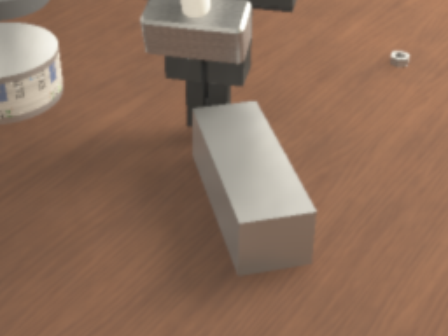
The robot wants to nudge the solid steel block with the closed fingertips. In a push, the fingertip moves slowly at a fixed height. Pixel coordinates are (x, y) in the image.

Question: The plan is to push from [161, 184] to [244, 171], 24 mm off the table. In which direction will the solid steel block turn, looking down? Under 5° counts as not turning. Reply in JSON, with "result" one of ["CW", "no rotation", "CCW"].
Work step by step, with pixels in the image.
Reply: In the image, it goes mostly right.
The center of mass is at [247, 180]. Projected to the push's height, it's at [248, 170].
The push's line passes through the center of mass.
Pushing right, through the center of mass, slides it with almost no turn.
Answer: {"result": "no rotation"}
